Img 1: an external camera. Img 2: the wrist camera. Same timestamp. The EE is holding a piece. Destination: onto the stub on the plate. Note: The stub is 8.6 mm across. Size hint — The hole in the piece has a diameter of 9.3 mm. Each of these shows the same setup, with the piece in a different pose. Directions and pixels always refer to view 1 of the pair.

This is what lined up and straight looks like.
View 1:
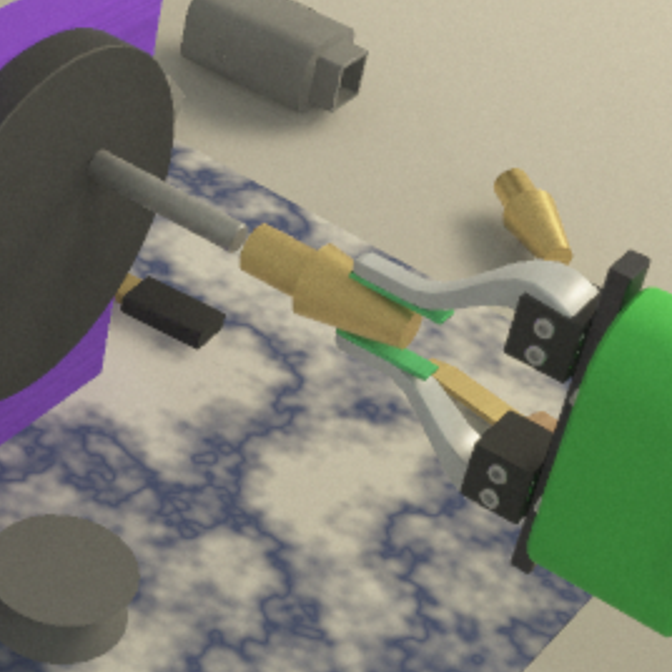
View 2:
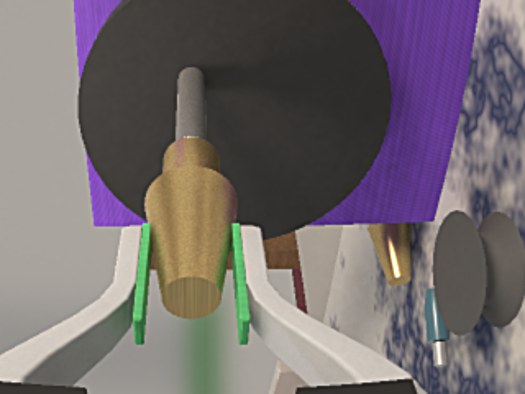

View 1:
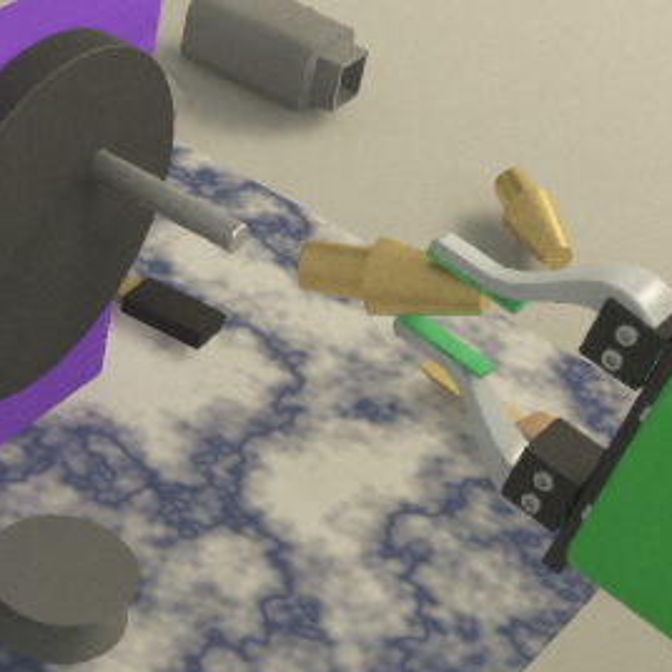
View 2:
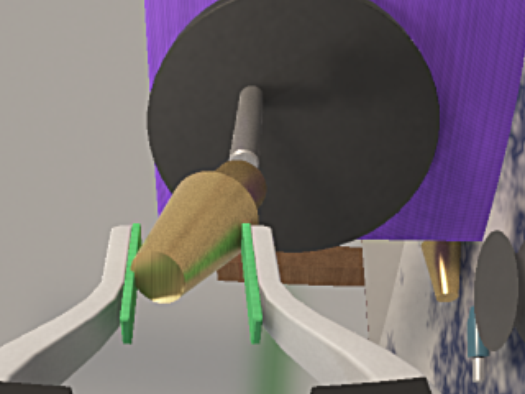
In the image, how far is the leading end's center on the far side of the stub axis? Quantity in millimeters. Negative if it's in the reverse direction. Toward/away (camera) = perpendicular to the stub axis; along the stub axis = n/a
3.6
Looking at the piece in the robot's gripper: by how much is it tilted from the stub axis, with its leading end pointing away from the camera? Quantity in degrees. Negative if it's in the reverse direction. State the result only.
0
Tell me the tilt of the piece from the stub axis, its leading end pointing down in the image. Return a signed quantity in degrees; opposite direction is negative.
17
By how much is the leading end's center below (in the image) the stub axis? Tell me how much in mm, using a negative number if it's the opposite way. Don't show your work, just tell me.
-2.5
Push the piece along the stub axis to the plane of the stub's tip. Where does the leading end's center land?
(248, 233)
